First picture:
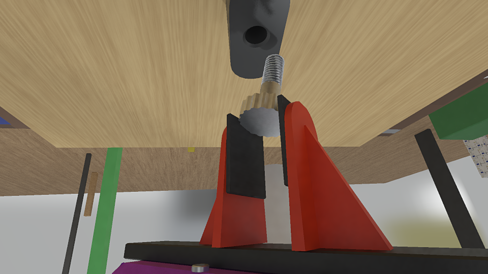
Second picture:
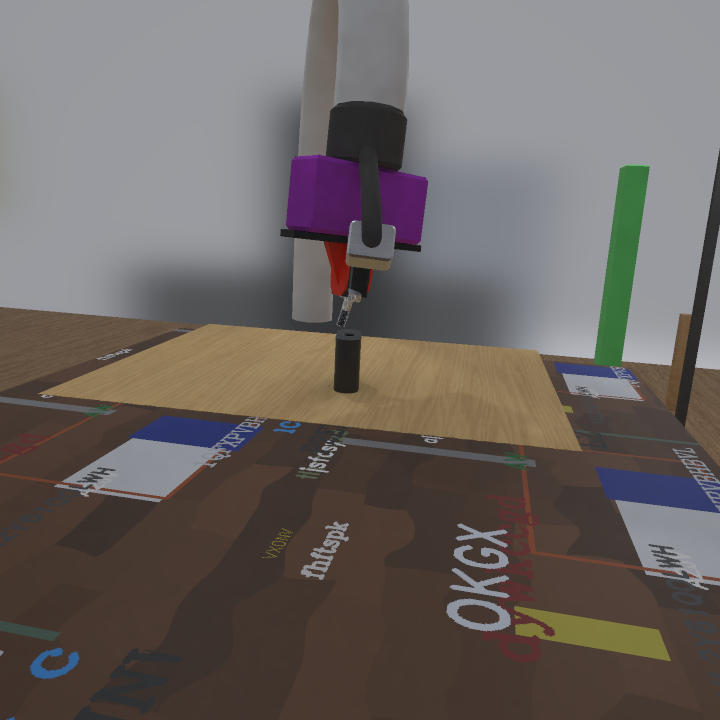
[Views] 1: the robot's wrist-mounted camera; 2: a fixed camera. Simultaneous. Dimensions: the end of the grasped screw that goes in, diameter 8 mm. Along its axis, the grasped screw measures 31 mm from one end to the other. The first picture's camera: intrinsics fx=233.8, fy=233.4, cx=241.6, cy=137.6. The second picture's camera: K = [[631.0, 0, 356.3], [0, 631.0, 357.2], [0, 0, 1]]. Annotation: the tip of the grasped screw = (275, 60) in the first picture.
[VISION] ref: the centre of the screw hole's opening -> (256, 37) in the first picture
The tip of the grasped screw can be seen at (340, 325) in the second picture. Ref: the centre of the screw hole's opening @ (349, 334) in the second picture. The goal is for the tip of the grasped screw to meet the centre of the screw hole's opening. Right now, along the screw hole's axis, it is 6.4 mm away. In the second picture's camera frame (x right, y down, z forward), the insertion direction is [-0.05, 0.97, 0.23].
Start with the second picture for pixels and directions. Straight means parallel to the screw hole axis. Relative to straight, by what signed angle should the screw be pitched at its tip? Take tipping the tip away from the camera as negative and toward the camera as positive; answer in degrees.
+4.5°

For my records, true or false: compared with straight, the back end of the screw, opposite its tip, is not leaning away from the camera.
True

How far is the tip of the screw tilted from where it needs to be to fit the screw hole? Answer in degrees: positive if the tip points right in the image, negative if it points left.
-14.9°

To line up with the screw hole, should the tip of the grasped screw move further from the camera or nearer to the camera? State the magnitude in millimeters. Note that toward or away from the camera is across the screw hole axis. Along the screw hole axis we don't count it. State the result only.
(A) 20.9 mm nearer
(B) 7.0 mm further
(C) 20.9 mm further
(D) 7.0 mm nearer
D

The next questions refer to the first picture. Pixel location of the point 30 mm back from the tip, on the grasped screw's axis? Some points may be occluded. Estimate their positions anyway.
(265, 120)

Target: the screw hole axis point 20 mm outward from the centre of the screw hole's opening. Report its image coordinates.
(262, 77)

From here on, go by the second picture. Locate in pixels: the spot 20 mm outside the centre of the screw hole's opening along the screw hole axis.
(350, 311)

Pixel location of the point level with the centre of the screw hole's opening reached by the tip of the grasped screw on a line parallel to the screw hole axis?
(340, 332)

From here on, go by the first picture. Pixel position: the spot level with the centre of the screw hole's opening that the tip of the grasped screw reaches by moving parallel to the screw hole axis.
(273, 49)

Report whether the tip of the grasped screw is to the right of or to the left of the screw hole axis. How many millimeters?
Right, 5.9 mm

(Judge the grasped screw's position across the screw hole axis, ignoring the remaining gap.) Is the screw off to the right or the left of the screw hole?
It's off to the right.
